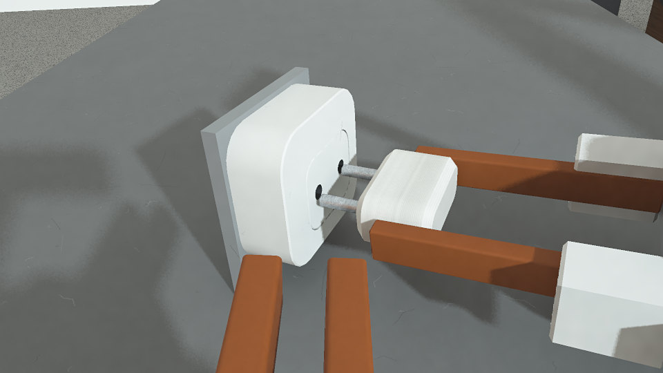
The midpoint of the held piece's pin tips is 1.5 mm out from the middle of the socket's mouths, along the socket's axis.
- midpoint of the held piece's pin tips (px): [332, 184]
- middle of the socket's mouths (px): [330, 178]
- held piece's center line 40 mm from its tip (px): [442, 204]
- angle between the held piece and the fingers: 2.5°
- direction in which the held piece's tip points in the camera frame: [-0.91, -0.17, 0.39]
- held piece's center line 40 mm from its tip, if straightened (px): [442, 204]
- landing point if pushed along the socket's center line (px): [328, 183]
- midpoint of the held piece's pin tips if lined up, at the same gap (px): [333, 179]
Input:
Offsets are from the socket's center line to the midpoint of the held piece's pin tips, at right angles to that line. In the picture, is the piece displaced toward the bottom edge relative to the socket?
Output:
Yes
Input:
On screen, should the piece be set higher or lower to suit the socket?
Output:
higher
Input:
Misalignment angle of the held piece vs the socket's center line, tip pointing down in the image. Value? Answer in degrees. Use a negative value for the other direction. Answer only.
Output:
-0.1
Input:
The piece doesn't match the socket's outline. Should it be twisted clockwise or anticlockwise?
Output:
clockwise
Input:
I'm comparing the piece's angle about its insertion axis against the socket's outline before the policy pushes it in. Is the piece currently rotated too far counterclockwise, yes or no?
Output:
Yes.
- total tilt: 0.1°
